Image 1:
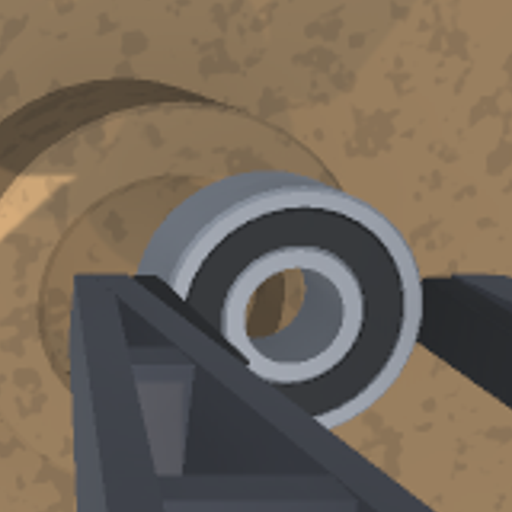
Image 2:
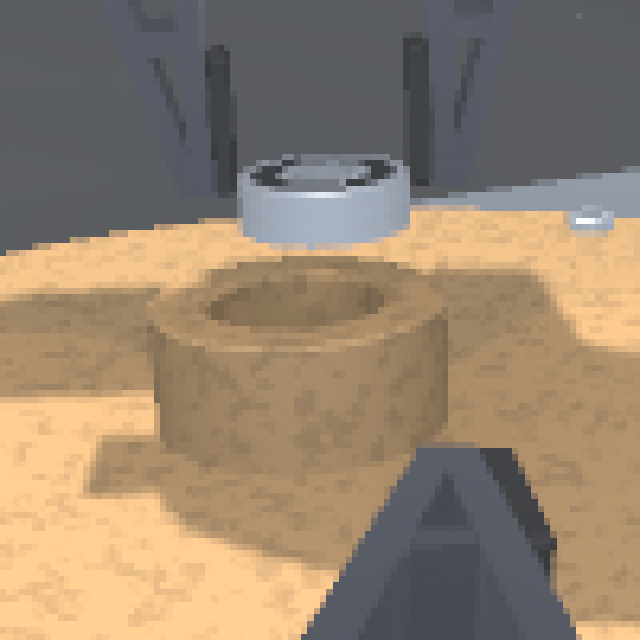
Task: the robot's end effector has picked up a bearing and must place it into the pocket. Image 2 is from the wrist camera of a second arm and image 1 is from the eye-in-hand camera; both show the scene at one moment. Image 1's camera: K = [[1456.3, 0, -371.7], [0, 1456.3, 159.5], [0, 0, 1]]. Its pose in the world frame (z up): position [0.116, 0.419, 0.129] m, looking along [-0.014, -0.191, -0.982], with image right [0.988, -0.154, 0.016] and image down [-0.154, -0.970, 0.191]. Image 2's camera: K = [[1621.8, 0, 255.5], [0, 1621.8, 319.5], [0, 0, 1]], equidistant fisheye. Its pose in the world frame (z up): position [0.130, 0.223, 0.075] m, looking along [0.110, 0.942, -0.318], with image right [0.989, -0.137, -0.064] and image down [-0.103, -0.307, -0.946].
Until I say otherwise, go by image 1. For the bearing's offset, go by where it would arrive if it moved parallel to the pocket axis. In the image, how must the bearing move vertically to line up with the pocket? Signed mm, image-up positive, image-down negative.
-2.8 mm
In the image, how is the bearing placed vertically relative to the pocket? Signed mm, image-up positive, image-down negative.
+2.8 mm
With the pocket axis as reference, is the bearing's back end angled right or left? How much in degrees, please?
0°
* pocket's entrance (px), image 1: (168, 303)
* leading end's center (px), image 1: (257, 292)
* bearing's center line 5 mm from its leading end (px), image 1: (290, 313)
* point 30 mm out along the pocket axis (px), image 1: (372, 458)
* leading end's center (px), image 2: (325, 223)
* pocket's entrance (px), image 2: (296, 297)
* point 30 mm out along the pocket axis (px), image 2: (278, 8)
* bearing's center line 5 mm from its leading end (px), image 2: (323, 177)
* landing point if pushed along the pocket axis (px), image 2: (329, 287)
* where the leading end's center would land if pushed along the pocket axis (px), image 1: (217, 267)
